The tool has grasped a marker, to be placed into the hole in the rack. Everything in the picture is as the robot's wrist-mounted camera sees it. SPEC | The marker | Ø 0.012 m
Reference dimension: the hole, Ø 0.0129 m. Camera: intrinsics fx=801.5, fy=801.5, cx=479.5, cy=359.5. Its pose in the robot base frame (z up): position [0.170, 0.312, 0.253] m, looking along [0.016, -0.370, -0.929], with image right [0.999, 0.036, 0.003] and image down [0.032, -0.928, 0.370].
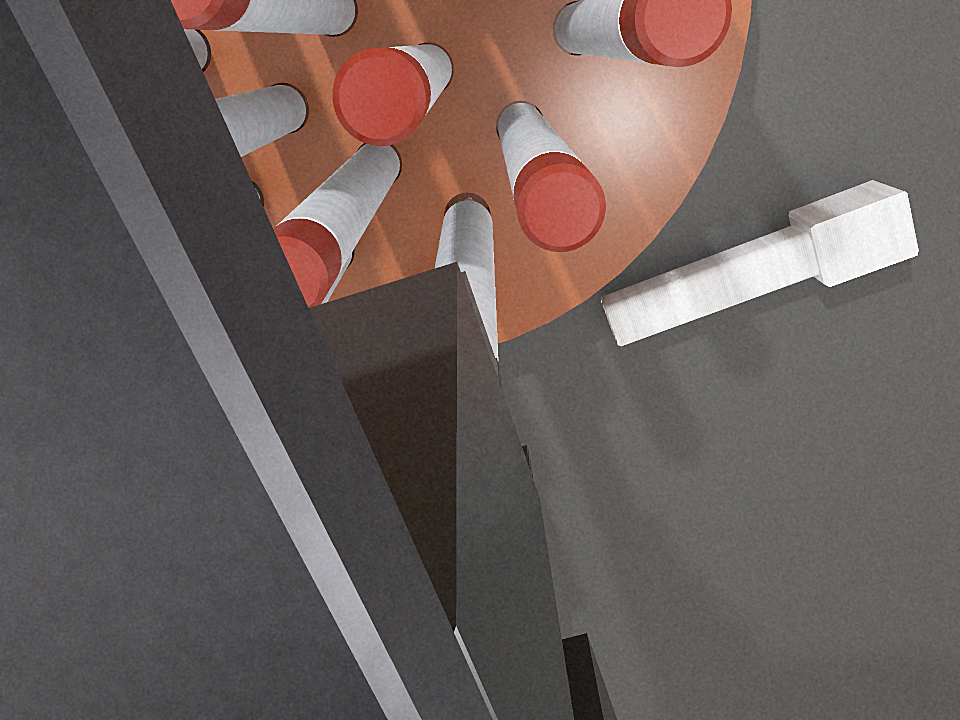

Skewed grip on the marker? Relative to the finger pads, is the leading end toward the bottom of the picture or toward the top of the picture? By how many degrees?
Down, 2°

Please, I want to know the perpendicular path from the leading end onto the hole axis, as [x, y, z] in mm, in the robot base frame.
[-0.5, -4.7, 0.0]

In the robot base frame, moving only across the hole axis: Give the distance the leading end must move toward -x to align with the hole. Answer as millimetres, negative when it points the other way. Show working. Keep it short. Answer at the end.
Move to the right ≈ -0.6 mm, along [1.00, 0.04, 0.00]
Move toward the bottom of the picture ≈ 4.6 mm, along [0.04, -1.00, 0.00]
x: -0.6 × 1.0 + 4.6 × 0.04 = -0.4 mm
Answer: 0.4

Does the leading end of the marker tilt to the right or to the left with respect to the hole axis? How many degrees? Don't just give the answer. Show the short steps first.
Leading end at (469, 199)
50 mm back along its center line: (466, 250)
If it were straight, that would be at (467, 242)
The difference has a component of 1.4 px to the left
At about 4.63 px/mm, that's 1.4 / 4.63 = 0.3 mm
Its back end leans asin(0.3 / 50) = 0° that way
Answer: 0°

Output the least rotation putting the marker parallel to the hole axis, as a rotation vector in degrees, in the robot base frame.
[-2, 0, 0]

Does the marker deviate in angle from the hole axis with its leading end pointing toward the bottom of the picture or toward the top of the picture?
Up

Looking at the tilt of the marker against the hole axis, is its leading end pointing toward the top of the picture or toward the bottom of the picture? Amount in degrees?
Up, 2°

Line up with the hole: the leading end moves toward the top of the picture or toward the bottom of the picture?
Down

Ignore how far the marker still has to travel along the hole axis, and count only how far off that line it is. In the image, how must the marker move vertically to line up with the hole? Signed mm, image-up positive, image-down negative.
-4.6 mm

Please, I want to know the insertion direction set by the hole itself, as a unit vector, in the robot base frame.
[0.00, 0.00, -1.00]
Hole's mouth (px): (467, 216)
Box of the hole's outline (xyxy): [444, 192, 490, 238]
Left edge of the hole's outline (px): (444, 216)
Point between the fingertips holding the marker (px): (455, 422)
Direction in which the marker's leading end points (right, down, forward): [0.00, -0.41, 0.91]

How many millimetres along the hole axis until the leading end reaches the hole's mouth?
Can't tell exactly when looking along the axis: roughly 0 to 13 mm. A side view would settle it.
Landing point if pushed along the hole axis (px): (469, 199)
